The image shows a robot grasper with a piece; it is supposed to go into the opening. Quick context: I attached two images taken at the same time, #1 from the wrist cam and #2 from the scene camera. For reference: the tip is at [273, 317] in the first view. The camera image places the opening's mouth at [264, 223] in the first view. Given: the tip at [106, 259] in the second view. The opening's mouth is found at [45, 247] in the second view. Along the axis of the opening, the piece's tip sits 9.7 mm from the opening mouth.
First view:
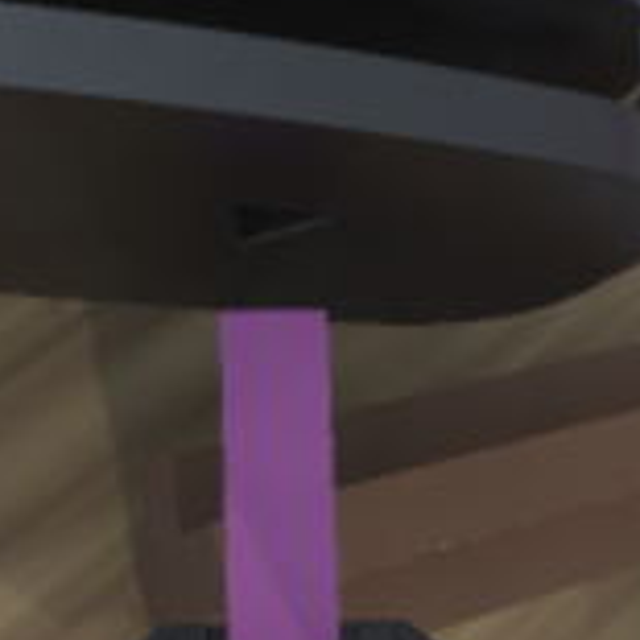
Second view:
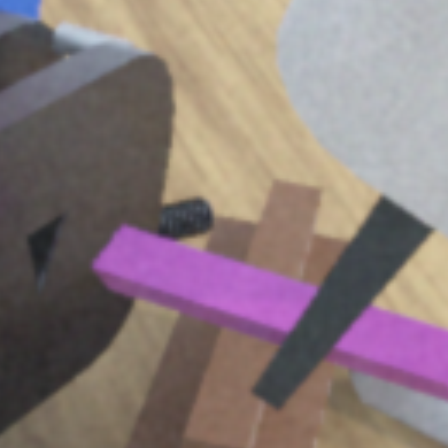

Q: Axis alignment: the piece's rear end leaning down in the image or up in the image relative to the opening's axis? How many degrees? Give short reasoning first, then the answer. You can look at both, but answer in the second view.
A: Tip at [106, 259]
50 mm back along its center line: [432, 366]
If it were straight, that would be at [432, 366]
The difference has a component of 0.7 px down in the image
At about 7.41 px/mm, that's 0.7 / 7.41 = 0.1 mm
Its rear end leans asin(0.1 / 50) = 0° that way
So: 0°

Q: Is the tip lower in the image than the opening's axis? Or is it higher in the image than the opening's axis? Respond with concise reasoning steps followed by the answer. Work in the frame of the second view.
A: Tip at [106, 259], opening at [45, 247]
Gap along the axis ≈ 9.7 mm
Pushed straight in, it lands at [46, 240]
Its miss has a component of 6.6 px up in the image
Scale that way ≈ 6.94 px/mm
Offset = 6.6 / 6.94 = 1.0 mm
So: higher

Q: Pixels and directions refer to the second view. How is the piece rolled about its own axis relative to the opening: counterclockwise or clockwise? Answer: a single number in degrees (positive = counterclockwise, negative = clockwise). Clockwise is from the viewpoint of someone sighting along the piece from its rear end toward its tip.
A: 21
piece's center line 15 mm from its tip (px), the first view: [278, 475]
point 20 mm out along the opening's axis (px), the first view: [271, 426]
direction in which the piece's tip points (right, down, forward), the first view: [-0.03, -0.99, 0.14]
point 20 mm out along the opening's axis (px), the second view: [169, 287]
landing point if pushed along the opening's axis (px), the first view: [269, 220]
